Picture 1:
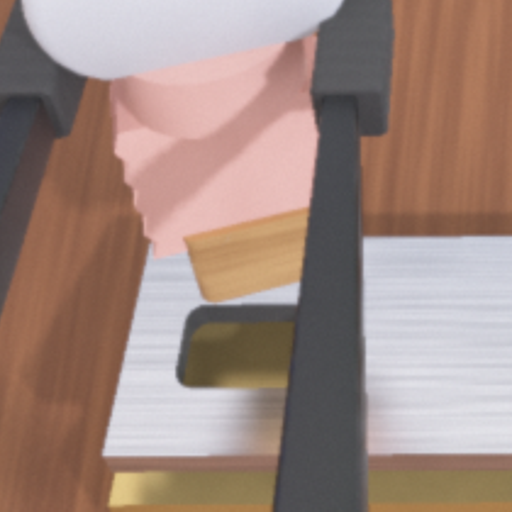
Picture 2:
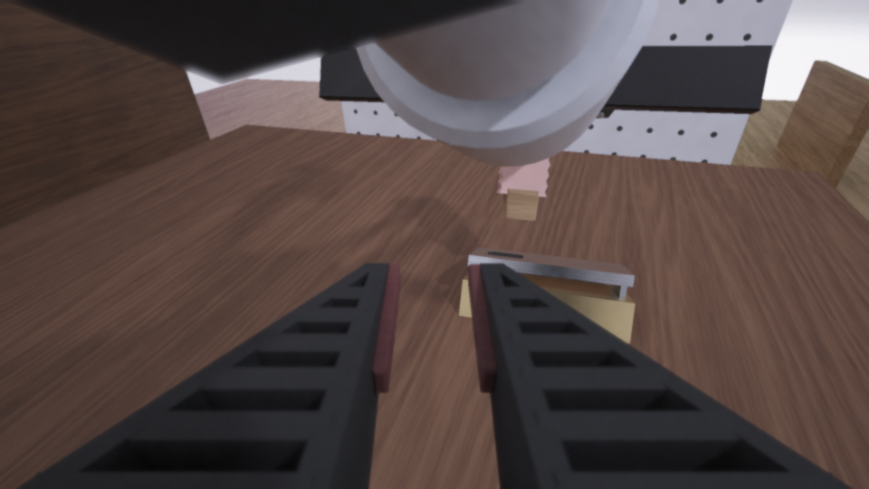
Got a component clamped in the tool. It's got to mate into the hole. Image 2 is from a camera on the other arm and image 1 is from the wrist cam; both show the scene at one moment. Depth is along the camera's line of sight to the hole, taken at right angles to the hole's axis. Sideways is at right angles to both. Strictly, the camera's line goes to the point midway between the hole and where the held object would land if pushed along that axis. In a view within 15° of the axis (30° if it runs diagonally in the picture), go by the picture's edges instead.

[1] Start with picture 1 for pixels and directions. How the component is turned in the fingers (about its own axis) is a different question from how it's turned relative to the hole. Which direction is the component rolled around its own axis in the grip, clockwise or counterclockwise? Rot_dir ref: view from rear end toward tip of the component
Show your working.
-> Across its tip, its midline runs from x=201, y=272 to x=321, y=242
Square in the fingers, that would run from x=202, y=257 to x=321, y=256
So it's rolled about 16° counterclockwise
=> Counterclockwise
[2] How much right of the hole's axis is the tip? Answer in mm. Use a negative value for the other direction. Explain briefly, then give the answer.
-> Tip at x=262, y=257, hole at x=246, y=345
Gap along the axis ≈ 22.0 mm
Pushed straight in, it lands at x=280, y=329
Its miss has a component of 36.9 px right
Scale that way ≈ 6.46 px/mm
Offset = 36.9 / 6.46 = 5.7 mm
=> 5.7
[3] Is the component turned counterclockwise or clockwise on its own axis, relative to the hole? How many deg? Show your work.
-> Across its tip, its midline runs from x=201, y=272 to x=321, y=242
Matched to the hole, that would run from x=202, y=257 to x=321, y=256
So it's rolled about 16° counterclockwise
=> Counterclockwise, 16°
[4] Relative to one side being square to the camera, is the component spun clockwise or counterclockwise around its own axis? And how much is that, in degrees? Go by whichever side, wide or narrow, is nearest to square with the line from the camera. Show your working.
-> Across its tip, its midline runs from x=201, y=272 to x=321, y=242
Square to the camera, that would run from x=202, y=275 to x=320, y=239
So it's rolled about 4° clockwise
=> Clockwise, 4°
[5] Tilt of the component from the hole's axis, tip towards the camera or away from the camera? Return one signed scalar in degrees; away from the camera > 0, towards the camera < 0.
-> 0
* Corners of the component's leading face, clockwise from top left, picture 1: x=197, y=239, x=314, y=211, x=328, y=274, x=206, y=305
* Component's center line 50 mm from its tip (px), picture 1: x=207, y=35
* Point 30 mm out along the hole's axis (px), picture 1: x=216, y=244
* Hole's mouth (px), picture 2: x=505, y=254
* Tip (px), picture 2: x=518, y=218
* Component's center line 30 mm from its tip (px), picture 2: x=524, y=167
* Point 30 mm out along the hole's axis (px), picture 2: x=510, y=204
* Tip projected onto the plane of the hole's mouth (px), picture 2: x=514, y=255
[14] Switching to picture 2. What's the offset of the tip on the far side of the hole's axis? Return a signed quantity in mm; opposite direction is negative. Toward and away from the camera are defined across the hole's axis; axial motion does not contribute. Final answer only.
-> 2.3
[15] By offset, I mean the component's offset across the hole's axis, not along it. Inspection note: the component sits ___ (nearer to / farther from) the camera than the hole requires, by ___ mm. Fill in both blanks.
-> Farther from, 2.3 mm
